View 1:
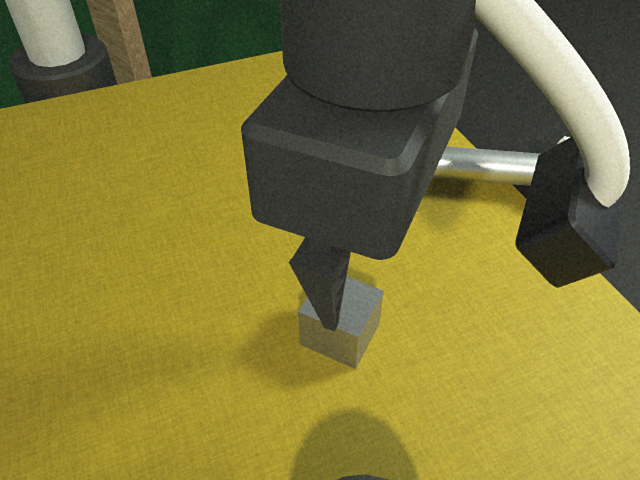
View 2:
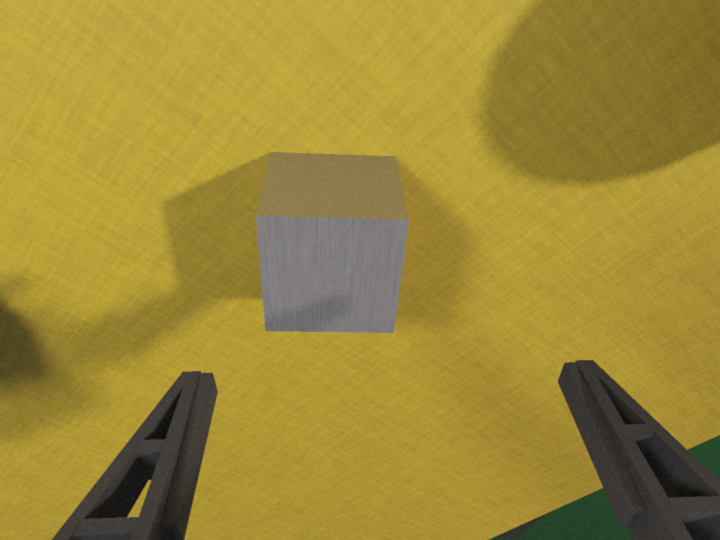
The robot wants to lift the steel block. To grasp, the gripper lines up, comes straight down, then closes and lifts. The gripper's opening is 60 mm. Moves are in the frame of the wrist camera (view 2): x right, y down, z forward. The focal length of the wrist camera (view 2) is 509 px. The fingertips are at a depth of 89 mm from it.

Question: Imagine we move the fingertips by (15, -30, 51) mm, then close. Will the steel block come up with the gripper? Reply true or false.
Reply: false

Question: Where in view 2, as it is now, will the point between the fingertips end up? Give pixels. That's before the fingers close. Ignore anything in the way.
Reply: (432, 227)

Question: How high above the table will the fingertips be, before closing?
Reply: 16 mm

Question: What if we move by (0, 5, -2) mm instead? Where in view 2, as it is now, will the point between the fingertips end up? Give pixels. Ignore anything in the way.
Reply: (390, 408)

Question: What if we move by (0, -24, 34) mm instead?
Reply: (381, 245)
